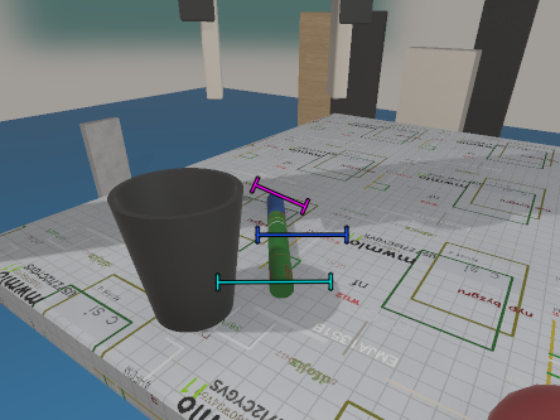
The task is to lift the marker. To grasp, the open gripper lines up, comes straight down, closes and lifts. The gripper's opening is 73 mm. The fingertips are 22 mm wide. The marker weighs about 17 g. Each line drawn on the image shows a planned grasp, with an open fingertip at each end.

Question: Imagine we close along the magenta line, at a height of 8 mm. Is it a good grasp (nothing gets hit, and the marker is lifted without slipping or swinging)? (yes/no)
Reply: no
